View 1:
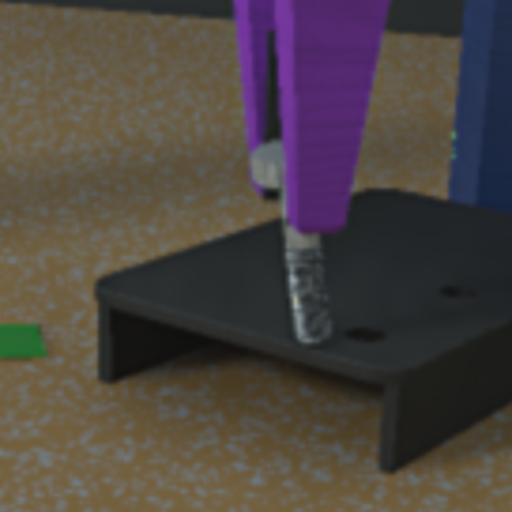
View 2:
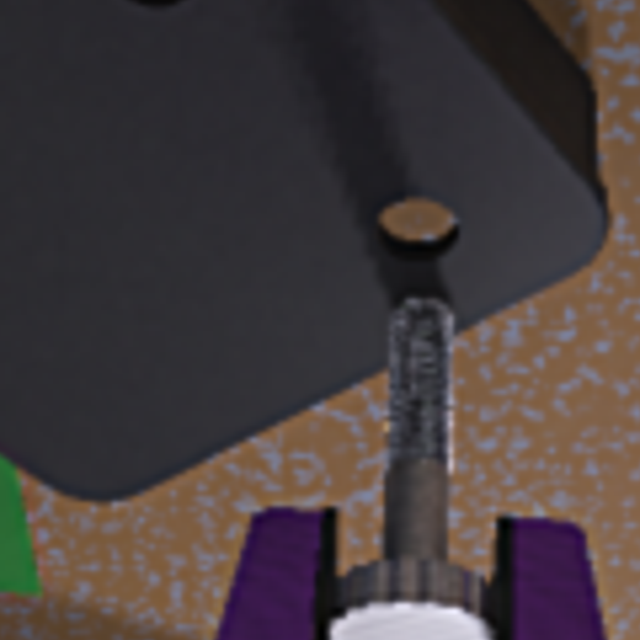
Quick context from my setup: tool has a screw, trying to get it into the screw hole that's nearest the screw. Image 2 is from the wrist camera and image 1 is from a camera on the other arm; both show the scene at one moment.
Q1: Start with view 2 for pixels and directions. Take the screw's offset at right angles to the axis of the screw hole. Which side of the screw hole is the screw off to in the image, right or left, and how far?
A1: Right, 1 mm
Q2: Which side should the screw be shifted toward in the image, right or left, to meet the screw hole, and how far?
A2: Left, 1 mm
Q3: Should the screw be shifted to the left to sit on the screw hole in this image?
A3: Yes
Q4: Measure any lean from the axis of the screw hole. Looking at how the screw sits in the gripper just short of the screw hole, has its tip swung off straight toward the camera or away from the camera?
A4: Its tip has swung 9° toward the camera.
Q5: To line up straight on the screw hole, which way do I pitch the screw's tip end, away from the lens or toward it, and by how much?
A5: Away from the lens, 9°
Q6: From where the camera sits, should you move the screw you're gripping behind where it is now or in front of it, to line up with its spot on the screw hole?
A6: In front
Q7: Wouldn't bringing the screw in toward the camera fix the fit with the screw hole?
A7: Yes
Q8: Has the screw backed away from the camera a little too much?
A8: Yes
